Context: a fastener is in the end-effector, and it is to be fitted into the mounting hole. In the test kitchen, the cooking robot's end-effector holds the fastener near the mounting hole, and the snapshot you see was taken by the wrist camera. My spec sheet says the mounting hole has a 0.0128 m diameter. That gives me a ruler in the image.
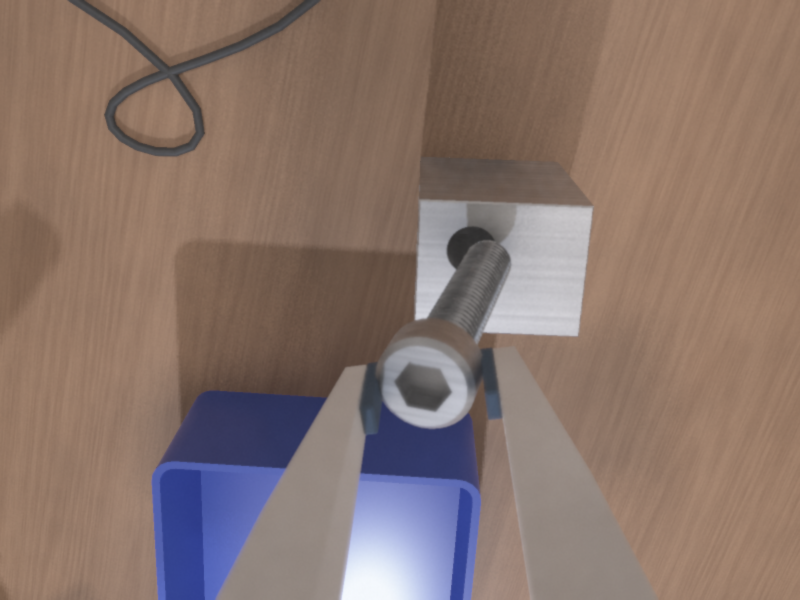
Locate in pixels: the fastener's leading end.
(488, 261)
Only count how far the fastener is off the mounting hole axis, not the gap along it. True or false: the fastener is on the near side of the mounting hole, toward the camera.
False
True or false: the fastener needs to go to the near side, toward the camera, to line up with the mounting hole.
True
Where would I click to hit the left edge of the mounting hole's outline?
(447, 255)
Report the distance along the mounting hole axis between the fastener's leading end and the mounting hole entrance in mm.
5.9 mm
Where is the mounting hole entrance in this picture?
(471, 250)
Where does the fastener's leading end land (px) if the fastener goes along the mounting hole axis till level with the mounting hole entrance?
(486, 255)
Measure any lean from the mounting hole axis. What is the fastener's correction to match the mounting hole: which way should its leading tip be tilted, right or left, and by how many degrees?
Left, 15 degrees
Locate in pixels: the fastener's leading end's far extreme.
(492, 283)
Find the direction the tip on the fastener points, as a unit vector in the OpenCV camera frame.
[0.28, -0.38, 0.88]
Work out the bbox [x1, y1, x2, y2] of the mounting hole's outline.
[446, 226, 496, 274]
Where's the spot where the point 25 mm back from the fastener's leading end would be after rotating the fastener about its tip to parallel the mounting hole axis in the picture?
(496, 295)
